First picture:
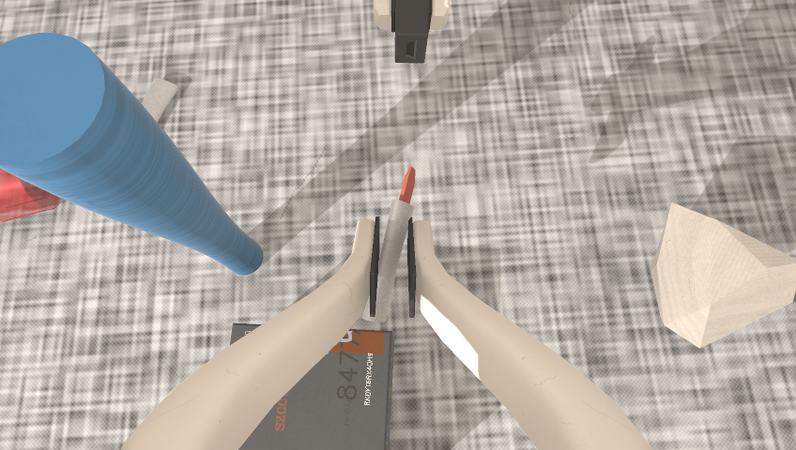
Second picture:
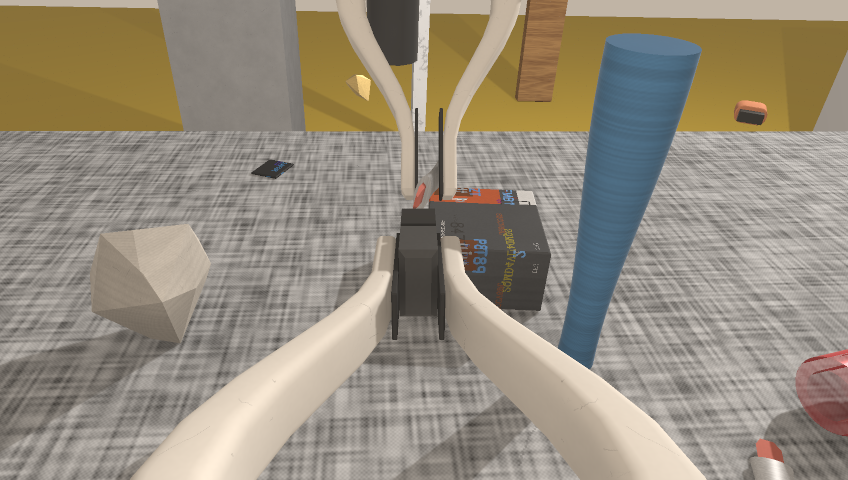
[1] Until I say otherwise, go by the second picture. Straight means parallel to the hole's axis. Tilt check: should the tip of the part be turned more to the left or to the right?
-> right

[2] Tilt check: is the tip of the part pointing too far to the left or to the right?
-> left

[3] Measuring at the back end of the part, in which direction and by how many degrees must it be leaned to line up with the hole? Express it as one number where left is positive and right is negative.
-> +13°

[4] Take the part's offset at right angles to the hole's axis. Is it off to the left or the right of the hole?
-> left

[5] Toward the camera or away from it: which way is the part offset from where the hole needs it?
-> Away

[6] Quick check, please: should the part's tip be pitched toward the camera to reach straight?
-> No
